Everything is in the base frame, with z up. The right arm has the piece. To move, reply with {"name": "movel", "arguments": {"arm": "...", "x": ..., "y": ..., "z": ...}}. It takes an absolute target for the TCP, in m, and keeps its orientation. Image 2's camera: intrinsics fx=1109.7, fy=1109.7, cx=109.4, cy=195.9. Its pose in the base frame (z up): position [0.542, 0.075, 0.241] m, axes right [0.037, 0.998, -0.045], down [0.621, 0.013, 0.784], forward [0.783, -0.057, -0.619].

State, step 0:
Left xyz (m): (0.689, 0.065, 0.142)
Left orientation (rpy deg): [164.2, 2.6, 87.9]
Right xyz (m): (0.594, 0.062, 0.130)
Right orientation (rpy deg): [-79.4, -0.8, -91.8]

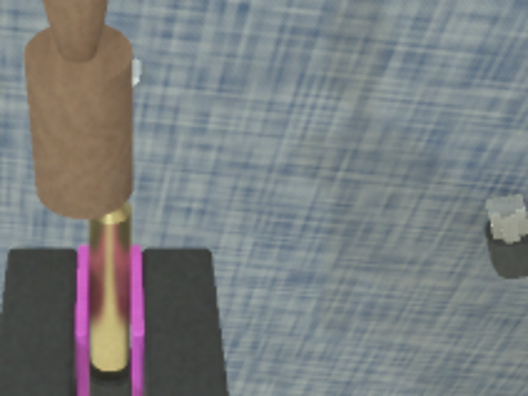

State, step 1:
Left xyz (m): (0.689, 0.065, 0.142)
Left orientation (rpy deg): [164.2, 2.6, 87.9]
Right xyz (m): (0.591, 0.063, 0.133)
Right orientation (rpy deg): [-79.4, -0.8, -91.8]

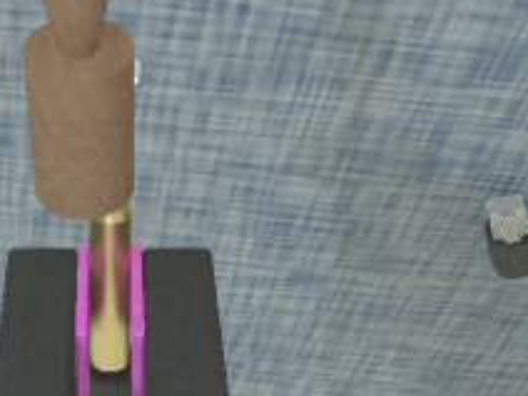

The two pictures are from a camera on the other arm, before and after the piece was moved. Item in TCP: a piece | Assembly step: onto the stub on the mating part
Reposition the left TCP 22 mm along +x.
{"name": "movel", "arguments": {"arm": "left", "x": 0.711, "y": 0.065, "z": 0.142}}
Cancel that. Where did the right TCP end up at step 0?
(0.594, 0.062, 0.130)
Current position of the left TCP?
(0.689, 0.065, 0.142)
